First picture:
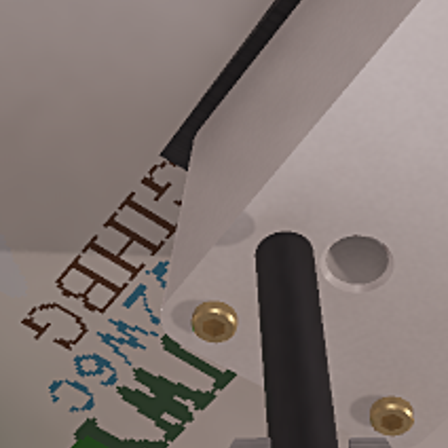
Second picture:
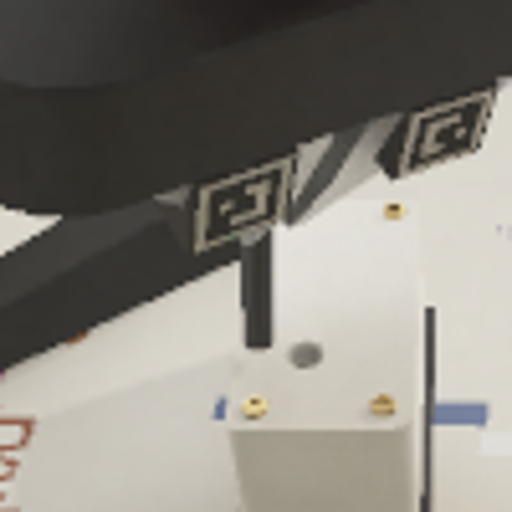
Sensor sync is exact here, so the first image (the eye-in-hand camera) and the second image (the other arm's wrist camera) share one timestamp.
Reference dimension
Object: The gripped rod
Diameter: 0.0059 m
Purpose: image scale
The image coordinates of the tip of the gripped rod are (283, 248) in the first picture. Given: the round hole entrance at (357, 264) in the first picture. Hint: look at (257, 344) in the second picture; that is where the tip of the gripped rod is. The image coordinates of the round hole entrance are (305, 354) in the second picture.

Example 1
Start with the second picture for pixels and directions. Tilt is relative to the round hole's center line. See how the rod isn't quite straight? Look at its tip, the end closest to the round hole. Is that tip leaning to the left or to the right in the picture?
Left
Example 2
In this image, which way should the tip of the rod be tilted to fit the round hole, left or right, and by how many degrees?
Right, 7 degrees
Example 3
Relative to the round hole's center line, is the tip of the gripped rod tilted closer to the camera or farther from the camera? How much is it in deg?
2 degrees closer
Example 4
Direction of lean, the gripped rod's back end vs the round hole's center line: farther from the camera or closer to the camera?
farther
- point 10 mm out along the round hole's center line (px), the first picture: (356, 331)
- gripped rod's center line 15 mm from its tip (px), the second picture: (257, 280)
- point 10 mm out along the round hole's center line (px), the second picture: (300, 314)
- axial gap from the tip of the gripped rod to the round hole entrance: 3 mm
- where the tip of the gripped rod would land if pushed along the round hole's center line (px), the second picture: (259, 357)
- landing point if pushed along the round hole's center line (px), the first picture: (285, 228)
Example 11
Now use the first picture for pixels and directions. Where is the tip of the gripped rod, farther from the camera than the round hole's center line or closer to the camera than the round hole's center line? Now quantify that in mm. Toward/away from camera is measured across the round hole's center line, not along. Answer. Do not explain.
4 mm closer
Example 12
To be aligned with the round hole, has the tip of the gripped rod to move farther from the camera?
yes
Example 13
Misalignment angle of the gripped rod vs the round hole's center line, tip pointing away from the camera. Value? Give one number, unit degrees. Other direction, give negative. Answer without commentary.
-1
